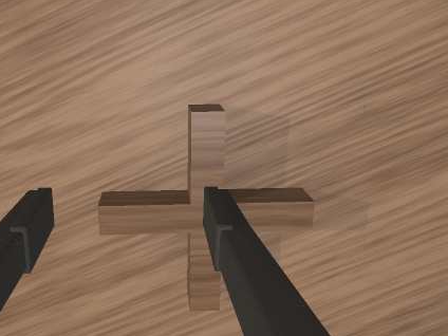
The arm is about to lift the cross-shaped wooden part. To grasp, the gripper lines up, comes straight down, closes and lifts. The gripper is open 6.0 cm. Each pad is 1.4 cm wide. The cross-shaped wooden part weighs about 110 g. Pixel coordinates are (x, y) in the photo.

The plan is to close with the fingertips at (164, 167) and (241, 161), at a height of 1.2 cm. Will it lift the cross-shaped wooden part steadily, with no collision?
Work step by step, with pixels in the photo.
Way in: clear.
The fingers overlap it by 1.3 cm from their tips.
Width at the pads: 2.5 cm
Once gripped, the pads press on it head-on.
Weight: about 110 g
Center of mass: (204, 210), 3.9 cm horizontally from the middle of where it's gripped
The pads can hold that.
Answer: Yes.
